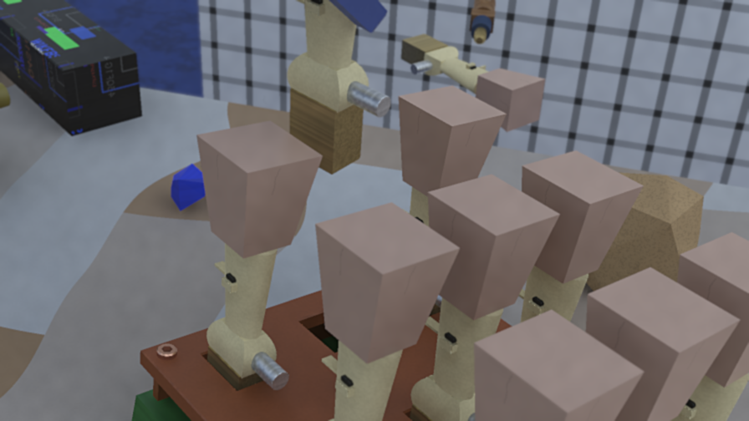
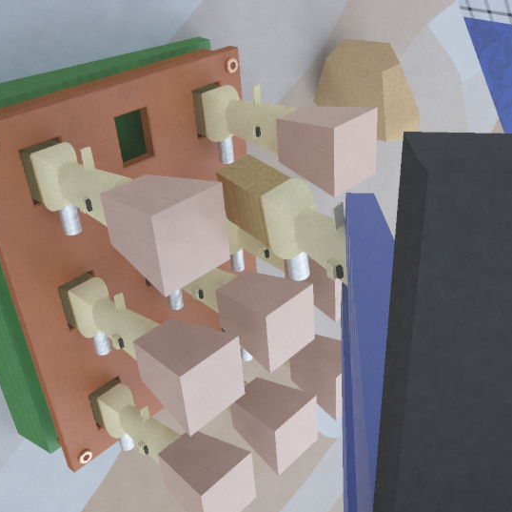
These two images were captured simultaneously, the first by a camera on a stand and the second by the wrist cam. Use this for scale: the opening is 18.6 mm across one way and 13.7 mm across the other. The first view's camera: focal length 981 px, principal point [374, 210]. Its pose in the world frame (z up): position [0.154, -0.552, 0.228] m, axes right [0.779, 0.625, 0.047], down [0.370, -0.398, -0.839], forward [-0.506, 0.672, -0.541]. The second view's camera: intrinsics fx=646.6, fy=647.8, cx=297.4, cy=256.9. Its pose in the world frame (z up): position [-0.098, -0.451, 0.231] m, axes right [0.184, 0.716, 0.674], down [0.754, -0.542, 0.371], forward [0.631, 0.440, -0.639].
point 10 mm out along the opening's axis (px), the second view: [153, 144]
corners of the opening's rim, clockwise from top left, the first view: [298, 320], [332, 307], [369, 338], [334, 351]
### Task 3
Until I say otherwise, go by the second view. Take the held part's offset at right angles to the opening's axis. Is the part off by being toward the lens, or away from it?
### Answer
Toward the lens, 10.0 mm.
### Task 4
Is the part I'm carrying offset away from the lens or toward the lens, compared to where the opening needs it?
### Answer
It's offset toward the lens.
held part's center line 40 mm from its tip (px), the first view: [330, 24]
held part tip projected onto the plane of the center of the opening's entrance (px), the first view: [302, 334]
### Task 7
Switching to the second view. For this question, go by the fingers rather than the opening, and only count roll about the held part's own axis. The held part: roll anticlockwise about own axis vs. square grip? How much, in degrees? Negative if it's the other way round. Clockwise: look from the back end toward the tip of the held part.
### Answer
16.4
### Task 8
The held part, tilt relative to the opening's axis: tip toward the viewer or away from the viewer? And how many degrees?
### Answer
away, 4.9 degrees
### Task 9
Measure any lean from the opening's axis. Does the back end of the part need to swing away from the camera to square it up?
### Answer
Yes
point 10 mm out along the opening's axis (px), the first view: [337, 302]
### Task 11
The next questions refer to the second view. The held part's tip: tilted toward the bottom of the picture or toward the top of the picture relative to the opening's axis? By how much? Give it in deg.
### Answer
up, 7.8 degrees
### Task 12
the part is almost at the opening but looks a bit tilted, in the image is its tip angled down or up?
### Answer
its tip is angled up.
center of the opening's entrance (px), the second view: [136, 137]
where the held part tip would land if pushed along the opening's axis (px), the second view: [110, 139]
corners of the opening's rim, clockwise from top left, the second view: [115, 117], [147, 106], [155, 156], [124, 168]
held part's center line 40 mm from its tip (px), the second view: [332, 245]
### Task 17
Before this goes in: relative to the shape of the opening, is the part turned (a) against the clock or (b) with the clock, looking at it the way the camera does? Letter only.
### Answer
a
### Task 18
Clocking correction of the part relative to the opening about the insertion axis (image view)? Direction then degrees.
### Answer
CW 9.7 deg
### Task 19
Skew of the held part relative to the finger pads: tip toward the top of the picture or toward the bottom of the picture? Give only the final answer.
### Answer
up
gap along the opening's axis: 61.1 mm
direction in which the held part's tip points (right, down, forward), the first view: [-0.07, 0.80, 0.60]
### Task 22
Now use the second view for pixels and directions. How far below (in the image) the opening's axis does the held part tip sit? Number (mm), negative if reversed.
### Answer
3.5
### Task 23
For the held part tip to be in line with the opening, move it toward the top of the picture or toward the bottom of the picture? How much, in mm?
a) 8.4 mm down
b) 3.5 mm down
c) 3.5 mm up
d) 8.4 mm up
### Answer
c
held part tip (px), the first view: [324, 155]
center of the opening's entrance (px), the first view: [333, 329]
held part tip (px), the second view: [236, 186]
